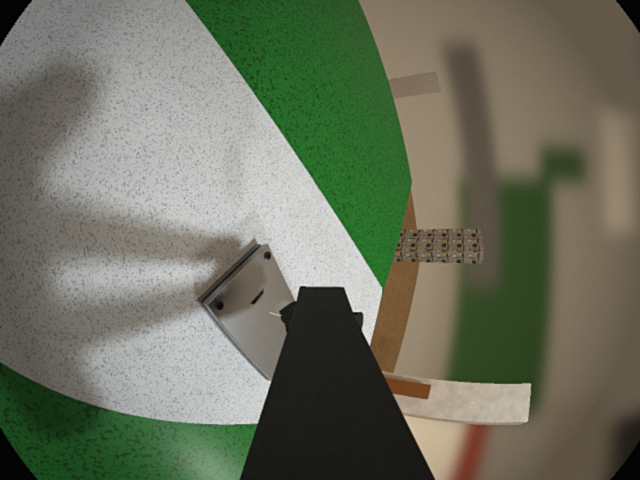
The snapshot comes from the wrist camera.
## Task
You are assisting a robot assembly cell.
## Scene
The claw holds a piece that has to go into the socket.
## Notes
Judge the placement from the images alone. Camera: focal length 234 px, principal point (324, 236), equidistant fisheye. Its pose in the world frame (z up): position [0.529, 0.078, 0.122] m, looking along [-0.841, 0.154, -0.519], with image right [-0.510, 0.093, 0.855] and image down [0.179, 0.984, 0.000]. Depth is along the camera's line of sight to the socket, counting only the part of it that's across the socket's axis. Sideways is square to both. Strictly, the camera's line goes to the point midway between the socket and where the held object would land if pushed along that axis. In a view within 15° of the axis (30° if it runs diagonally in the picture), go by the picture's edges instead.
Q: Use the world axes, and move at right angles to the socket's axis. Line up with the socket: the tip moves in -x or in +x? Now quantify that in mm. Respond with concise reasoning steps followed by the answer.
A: Move down in the image ≈ -3.2 mm, along [0.54, 0.84, 0.00]
Move away from the camera ≈ 3.7 mm, along [-0.84, 0.54, 0.00]
x: -3.2 × 0.54 + 3.7 × -0.84 = -4.8 mm
Final answer: 4.8 mm -x
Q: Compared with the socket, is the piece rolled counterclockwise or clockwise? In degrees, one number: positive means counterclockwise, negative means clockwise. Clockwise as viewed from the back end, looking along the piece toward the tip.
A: -18
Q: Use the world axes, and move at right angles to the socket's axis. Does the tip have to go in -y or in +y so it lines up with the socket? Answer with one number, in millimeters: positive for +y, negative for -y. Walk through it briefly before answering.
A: Move down in the image ≈ -3.2 mm, along [0.54, 0.84, 0.00]
Move away from the camera ≈ 3.7 mm, along [-0.84, 0.54, 0.00]
y: -3.2 × 0.84 + 3.7 × 0.54 = -0.7 mm
Final answer: -0.7
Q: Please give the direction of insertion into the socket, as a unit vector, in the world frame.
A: [0.00, 0.00, -1.00]
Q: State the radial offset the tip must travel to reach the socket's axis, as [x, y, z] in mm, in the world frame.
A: [-4.8, -0.8, 0.0]
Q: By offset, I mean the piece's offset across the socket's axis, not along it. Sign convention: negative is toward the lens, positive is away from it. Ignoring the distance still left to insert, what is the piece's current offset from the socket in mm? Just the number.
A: -3.7
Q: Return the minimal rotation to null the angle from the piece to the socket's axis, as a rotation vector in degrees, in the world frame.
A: [2, 0, 0]
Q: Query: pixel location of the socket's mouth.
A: (257, 297)
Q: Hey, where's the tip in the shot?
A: (275, 307)
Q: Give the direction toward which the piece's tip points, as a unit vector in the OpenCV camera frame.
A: [-0.86, -0.04, 0.51]
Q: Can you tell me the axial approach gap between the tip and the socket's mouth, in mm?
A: 19.9
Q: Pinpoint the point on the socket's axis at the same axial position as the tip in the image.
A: (281, 302)
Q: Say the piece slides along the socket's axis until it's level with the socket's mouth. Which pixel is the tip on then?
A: (252, 301)
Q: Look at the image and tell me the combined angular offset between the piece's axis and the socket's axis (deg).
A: 2
